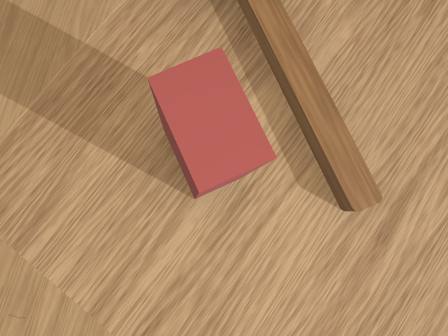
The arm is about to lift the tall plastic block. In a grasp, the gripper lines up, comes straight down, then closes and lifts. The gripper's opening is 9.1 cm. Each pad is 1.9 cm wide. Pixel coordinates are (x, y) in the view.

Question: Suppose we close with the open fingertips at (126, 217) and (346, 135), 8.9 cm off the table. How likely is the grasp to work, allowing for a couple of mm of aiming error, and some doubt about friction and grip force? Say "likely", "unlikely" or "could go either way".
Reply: likely
